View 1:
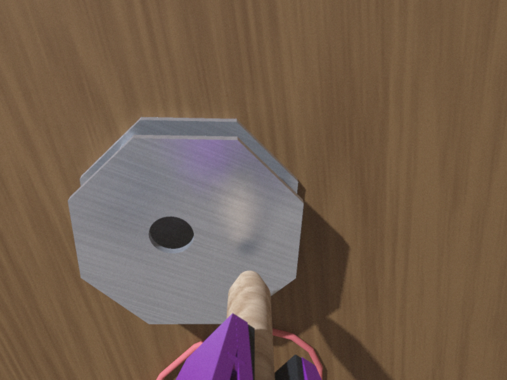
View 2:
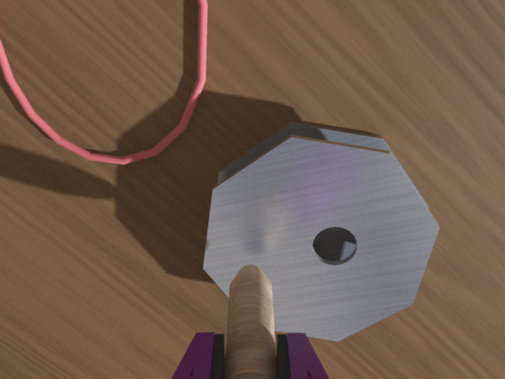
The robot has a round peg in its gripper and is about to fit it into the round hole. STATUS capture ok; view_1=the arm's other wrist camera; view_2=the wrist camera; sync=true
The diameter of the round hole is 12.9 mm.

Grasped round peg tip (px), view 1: [249, 280]
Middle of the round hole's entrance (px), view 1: [171, 235]
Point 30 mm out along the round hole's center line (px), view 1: [158, 308]
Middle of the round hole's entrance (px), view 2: [334, 246]
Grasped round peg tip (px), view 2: [250, 274]
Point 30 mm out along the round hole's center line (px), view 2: [344, 311]
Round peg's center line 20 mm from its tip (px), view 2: [250, 321]
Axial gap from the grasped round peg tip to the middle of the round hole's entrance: 8 mm
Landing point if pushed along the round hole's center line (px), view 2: [253, 259]
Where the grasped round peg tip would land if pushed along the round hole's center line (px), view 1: [248, 262]

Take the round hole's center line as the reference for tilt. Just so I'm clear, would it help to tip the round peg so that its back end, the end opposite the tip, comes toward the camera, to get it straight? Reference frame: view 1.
No

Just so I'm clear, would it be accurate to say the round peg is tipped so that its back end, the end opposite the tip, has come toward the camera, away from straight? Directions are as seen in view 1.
Yes

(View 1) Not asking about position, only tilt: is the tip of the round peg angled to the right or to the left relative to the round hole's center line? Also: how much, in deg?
2.9° right

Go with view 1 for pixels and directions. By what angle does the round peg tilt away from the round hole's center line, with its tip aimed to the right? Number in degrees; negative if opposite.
2.9

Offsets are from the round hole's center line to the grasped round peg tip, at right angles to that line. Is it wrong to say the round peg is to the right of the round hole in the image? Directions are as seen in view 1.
No

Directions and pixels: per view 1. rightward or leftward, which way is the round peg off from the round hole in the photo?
rightward

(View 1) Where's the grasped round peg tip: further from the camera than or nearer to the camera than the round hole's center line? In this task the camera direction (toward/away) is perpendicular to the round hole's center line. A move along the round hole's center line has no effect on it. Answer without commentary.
Further

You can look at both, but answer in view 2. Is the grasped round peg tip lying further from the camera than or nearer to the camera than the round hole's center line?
Further

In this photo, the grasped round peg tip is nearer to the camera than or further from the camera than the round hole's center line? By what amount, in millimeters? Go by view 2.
5 mm further
